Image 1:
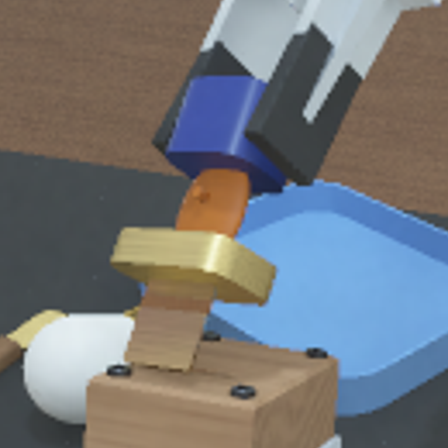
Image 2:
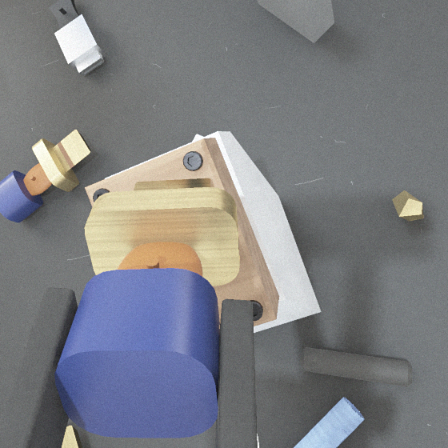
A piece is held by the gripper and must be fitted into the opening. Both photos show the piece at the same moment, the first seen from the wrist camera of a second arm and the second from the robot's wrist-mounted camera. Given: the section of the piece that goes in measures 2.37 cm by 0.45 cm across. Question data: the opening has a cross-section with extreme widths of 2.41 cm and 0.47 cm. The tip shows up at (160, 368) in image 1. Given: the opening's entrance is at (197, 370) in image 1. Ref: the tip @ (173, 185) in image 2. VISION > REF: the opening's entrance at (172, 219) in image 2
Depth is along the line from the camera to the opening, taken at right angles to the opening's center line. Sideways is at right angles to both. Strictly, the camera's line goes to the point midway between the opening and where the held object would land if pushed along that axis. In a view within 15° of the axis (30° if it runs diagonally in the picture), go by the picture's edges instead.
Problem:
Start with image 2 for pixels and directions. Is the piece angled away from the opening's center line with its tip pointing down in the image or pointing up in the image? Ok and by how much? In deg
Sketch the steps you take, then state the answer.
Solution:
Tip at (173, 185)
50 mm back along its center line: (153, 299)
If it were straight, that would be at (119, 208)
The difference has a component of 97.8 px down in the image
At about 4.45 px/mm, that's 97.8 / 4.45 = 22.0 mm
Its rear end leans asin(22.0 / 50) = 26° that way, so its tip points up in the image
=> Up, 26°

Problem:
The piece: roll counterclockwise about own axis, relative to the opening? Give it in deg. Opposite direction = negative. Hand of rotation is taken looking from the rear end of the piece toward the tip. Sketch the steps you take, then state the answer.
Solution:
Across its tip, its midline runs from (140, 187) to (207, 183)
Matched to the opening, that would run from (144, 196) to (204, 173)
So it's rolled about 20° clockwise
=> -20

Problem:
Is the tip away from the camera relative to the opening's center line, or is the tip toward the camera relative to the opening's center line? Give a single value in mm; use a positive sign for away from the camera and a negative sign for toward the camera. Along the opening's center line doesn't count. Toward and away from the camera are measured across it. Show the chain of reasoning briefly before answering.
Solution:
Image 2: tip at (173, 185), opening at (172, 219)
Image 1: tip at (160, 368), opening at (197, 370)
Let g be the gap along the axis, d the offset away from image 2's camera, and s the offset downward in image 2
s ≈ -9.2 mm
In image 2 it looks -6.3 mm out along the axis: 0.29 g + 0.95 d + 0.09 s = -6.3
In image 1 it looks 0.2 mm out along the axis: 0.97 g - 0.08 d + 0.23 s = 0.2
Solving: g = 1.9 mm, d = -6.3 mm
=> -6.3
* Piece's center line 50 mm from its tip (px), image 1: (220, 187)
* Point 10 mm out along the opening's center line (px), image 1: (199, 333)
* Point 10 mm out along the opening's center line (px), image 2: (164, 224)
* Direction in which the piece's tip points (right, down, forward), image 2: [0.08, -0.49, 0.87]
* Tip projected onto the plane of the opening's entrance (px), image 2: (175, 184)
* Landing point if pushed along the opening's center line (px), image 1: (160, 375)

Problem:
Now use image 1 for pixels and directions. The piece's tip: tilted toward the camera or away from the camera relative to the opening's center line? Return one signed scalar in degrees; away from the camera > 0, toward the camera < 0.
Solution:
-23
